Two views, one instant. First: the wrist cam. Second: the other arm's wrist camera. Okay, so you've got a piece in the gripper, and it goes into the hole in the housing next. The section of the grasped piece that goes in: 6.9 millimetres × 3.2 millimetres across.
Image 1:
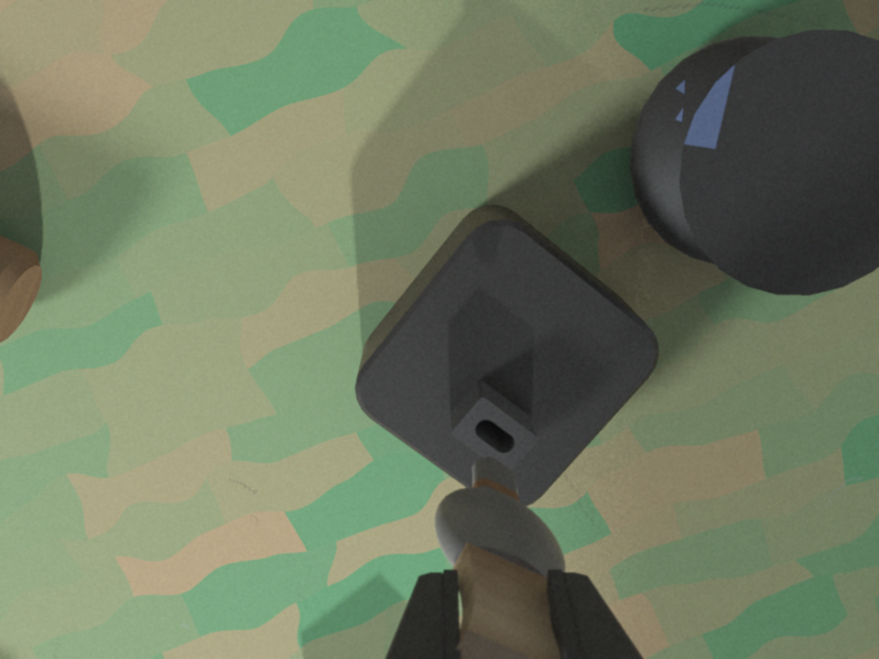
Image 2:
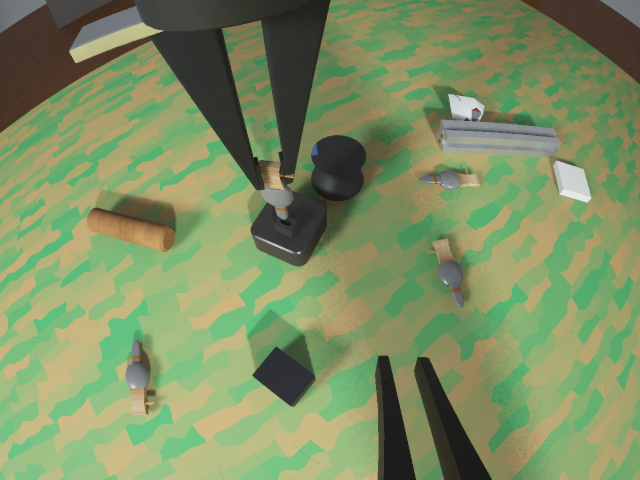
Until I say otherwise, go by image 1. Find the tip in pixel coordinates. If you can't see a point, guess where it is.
(493, 462)
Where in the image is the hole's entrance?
(494, 436)
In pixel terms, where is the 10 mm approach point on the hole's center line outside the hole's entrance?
(500, 462)
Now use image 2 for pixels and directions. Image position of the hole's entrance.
(285, 222)
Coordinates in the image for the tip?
(283, 218)
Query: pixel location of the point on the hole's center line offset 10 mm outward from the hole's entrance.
(284, 213)
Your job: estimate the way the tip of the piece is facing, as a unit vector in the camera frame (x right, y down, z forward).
[0.06, 0.48, 0.87]
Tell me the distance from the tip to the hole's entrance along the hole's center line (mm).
6.8 mm
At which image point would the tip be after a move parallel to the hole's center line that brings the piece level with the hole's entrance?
(284, 224)
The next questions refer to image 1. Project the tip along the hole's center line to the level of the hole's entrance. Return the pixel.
(489, 444)
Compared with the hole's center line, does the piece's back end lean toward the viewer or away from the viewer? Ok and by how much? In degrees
toward, 1.3°
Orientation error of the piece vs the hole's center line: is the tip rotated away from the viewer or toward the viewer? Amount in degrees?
away, 1.3°
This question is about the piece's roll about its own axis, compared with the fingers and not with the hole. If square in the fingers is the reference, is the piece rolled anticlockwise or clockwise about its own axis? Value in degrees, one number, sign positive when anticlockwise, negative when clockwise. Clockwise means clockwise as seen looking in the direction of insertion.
-25.8
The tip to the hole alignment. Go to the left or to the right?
right
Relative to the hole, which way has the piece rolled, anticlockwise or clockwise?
anticlockwise
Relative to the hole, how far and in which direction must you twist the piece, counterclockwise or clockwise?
Twist it 12.6° clockwise.
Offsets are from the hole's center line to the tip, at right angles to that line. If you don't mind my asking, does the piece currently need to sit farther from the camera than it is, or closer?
closer
